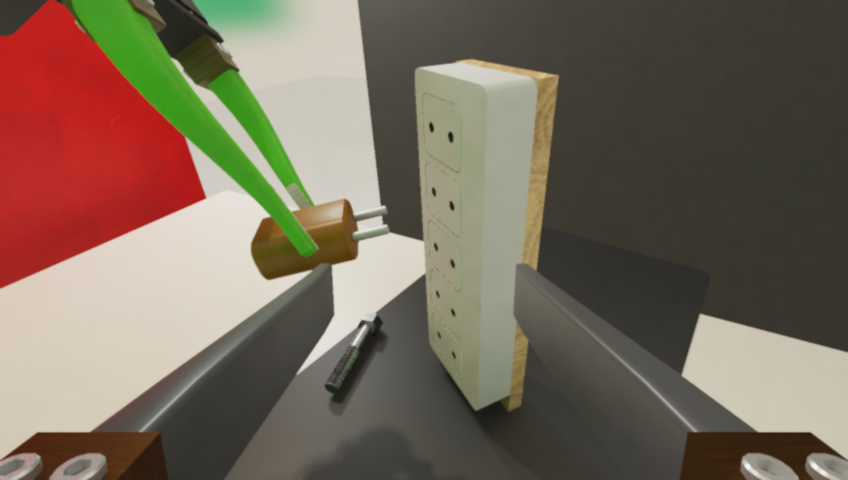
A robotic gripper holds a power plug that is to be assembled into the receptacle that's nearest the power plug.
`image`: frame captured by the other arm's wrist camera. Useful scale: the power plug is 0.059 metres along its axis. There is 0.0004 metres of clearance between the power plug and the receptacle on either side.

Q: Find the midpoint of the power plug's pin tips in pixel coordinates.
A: (387, 219)
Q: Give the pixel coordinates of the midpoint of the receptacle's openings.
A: (442, 198)
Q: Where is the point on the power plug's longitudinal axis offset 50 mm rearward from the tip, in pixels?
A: (283, 244)
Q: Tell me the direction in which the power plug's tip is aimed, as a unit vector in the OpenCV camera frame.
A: [0.97, -0.23, 0.00]
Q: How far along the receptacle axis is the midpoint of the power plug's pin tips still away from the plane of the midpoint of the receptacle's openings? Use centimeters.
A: 3.1 cm
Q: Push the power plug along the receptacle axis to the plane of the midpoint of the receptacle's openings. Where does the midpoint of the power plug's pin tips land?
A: (446, 203)
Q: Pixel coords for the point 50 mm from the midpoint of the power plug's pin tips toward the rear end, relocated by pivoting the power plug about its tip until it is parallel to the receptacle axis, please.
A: (277, 247)
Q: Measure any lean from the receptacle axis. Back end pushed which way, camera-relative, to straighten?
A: Toward the camera.
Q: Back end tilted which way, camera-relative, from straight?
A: Away from the camera.
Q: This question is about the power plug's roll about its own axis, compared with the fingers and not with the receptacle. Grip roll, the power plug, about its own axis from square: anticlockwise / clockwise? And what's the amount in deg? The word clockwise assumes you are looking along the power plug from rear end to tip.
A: Clockwise, 22°
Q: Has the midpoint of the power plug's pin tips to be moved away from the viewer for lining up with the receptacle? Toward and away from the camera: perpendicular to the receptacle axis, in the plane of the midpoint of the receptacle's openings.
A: Yes
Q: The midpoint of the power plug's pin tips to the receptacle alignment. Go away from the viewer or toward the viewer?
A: Away
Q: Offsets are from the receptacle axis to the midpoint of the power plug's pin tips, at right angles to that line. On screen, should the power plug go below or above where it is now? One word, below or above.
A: above
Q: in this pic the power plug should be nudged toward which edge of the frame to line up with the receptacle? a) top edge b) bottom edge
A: a
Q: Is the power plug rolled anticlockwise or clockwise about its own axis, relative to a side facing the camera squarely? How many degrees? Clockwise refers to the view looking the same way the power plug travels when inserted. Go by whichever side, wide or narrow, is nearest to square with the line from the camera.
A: Clockwise, 28°
